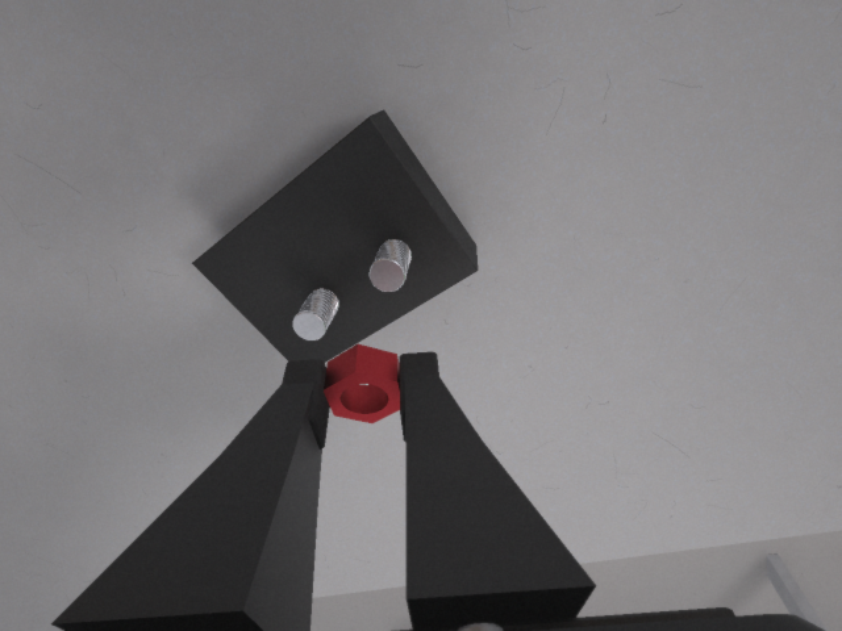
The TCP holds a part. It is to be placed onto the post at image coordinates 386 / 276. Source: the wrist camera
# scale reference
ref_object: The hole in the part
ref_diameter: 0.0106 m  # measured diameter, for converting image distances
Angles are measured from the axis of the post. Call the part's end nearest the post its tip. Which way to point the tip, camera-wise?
Away from the camera.
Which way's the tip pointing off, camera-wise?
Toward the camera.
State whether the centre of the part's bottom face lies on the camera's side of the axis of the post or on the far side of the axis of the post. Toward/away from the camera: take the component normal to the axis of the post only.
Far side
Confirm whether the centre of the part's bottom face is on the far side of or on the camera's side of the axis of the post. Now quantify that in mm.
13.7 mm to the far side
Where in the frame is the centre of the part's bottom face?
(366, 370)
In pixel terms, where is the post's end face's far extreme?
(381, 291)
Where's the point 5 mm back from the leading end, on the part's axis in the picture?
(365, 387)
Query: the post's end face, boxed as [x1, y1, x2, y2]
[369, 259, 404, 292]
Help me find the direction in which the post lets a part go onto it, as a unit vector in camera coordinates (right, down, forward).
[0.09, -0.48, 0.87]
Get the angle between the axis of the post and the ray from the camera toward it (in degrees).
26
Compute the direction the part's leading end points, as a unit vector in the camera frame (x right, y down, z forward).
[-0.05, -0.66, 0.75]
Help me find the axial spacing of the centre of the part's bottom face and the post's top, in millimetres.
23.2
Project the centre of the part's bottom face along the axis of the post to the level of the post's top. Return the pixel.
(382, 321)
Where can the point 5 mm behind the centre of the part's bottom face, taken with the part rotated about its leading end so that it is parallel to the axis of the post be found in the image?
(361, 383)
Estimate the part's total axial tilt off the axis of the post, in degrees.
15
